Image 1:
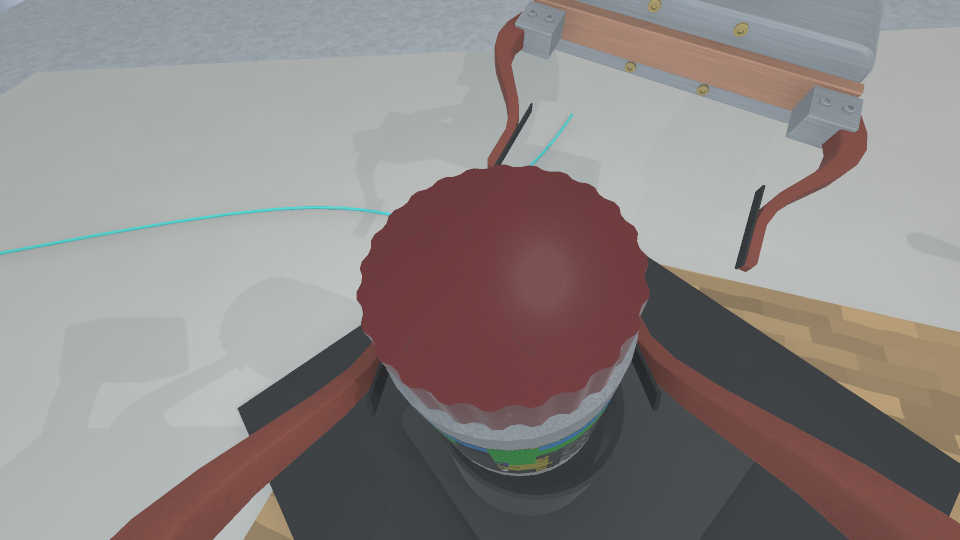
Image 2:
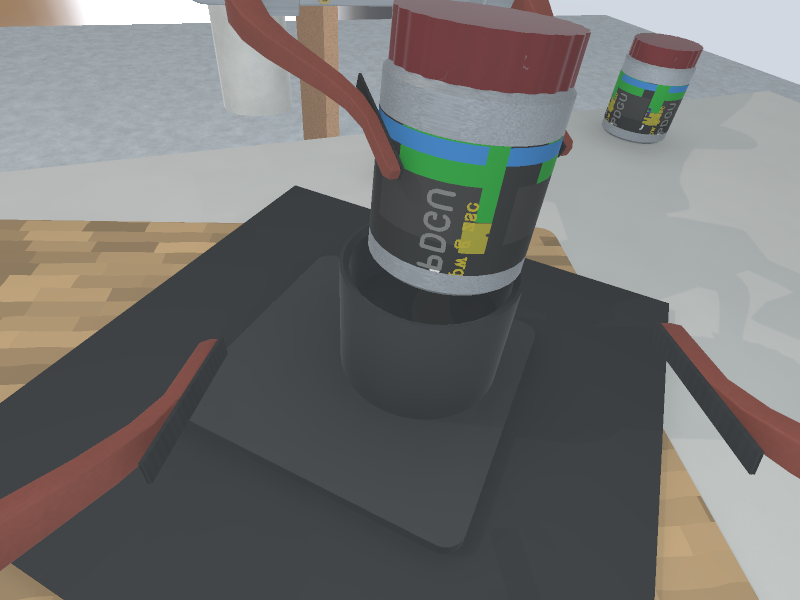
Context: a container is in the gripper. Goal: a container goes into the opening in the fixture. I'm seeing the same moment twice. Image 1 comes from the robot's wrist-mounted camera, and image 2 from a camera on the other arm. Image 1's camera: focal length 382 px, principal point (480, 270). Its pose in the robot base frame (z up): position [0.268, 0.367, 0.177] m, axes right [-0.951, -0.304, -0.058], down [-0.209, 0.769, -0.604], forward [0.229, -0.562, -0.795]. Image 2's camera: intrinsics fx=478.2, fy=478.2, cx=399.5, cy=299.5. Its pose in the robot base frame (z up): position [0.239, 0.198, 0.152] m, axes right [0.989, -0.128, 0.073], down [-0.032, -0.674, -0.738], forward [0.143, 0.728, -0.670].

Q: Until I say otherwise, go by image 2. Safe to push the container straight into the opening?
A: Not yet. Swing the container's tail end 5 deg towards the camera, pivoting on its lower end. Shift the container 3.5 mm left and 2.1 mm towards the camera. Then slide it straight in.
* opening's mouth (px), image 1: (529, 389)
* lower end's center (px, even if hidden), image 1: (516, 385)
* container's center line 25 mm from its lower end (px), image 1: (511, 357)
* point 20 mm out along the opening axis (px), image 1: (532, 364)
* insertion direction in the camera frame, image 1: [0.06, 0.60, 0.79]
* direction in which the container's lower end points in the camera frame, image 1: [0.13, 0.55, 0.82]
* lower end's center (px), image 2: (444, 252)
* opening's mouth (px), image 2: (432, 261)
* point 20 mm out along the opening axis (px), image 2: (439, 210)
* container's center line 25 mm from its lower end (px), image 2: (458, 182)
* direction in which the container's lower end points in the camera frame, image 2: [-0.11, 0.79, 0.60]
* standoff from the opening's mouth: 3.0 mm
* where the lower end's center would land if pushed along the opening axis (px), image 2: (443, 259)
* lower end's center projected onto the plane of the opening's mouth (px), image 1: (516, 389)
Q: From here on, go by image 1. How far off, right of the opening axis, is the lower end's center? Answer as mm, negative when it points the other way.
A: -4.1
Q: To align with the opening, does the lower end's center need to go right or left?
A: right
